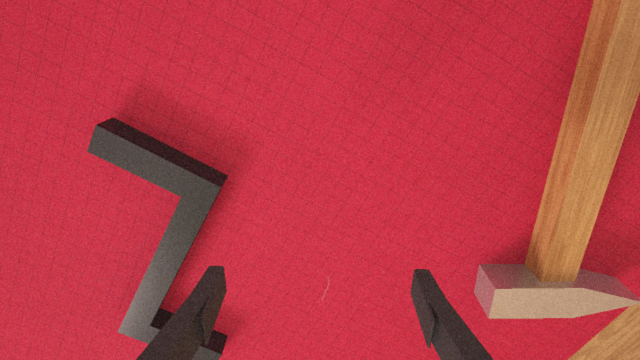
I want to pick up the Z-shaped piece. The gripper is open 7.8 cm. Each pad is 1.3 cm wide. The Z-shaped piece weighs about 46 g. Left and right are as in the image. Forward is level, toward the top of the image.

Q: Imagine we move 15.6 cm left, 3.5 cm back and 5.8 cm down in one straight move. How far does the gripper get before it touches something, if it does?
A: About 12.8 cm

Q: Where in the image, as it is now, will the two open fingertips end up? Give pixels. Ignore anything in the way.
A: (1, 260) and (128, 262)

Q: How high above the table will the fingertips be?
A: 0.1 cm

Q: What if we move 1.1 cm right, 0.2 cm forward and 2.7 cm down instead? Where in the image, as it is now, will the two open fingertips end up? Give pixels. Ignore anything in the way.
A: (261, 237) and (422, 240)
